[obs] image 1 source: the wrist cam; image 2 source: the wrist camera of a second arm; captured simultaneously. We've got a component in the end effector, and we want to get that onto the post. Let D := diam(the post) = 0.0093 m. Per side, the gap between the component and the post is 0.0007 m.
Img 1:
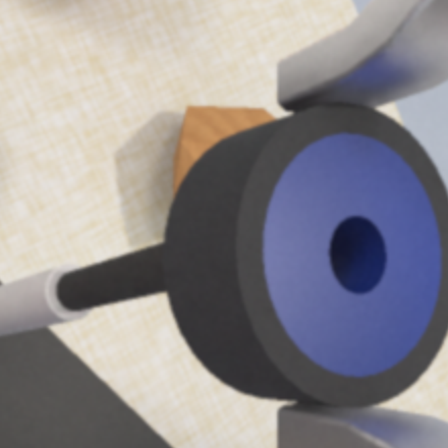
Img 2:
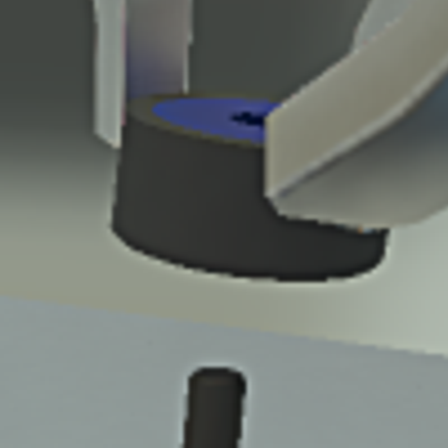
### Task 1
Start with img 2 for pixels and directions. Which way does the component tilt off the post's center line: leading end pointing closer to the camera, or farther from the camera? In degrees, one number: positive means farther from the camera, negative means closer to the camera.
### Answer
3
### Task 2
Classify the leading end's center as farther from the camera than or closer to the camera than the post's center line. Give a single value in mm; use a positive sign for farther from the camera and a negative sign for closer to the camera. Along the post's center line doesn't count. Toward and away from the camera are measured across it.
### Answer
-4
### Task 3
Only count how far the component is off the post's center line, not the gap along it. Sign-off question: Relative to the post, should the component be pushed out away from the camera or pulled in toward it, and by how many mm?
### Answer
Out away from the camera, 4 mm
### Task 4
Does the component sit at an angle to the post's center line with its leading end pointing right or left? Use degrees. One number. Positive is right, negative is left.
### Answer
-3
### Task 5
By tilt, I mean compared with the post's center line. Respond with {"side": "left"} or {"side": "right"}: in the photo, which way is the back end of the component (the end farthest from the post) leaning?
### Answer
{"side": "right"}
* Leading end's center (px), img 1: (273, 264)
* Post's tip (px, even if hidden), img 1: (202, 257)
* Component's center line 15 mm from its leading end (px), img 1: (344, 256)
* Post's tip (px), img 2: (218, 372)
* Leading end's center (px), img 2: (245, 244)
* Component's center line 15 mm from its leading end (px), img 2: (262, 140)
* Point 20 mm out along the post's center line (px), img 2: (231, 243)
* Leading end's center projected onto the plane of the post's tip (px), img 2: (231, 380)
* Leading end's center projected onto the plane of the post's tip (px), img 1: (196, 281)
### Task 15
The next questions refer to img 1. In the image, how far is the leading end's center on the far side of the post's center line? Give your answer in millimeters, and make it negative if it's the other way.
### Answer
-3
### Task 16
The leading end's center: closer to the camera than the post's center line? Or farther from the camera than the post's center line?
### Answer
Closer
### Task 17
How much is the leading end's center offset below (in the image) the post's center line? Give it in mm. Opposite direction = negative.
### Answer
4
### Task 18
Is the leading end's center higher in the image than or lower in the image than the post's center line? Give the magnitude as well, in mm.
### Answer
Lower, 4 mm
